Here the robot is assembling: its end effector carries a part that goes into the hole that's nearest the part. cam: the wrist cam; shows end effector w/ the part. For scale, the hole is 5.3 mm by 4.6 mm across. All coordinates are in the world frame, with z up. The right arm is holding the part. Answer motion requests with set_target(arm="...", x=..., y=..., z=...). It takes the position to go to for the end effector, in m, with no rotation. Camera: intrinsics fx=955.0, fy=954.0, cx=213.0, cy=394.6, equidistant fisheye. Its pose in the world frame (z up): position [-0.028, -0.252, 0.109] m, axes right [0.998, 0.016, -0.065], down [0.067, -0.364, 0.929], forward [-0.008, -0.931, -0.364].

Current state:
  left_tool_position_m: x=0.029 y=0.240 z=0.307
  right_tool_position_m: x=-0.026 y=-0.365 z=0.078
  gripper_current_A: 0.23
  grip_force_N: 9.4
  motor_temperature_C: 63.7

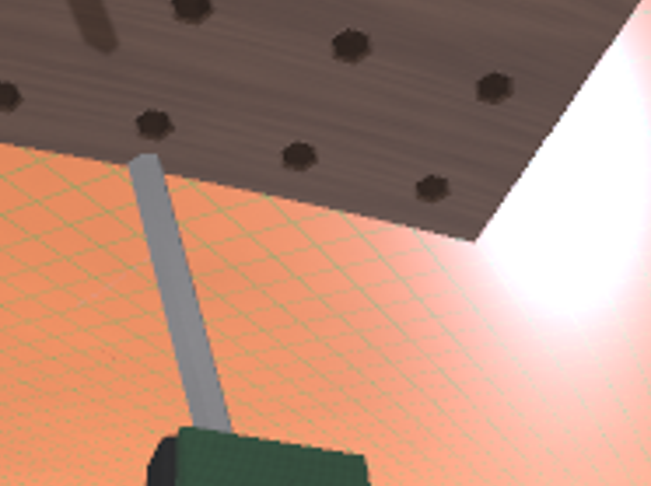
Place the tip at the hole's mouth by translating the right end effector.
set_target(arm="right", x=-0.026, y=-0.367, z=0.070)
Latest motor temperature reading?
63.7 C
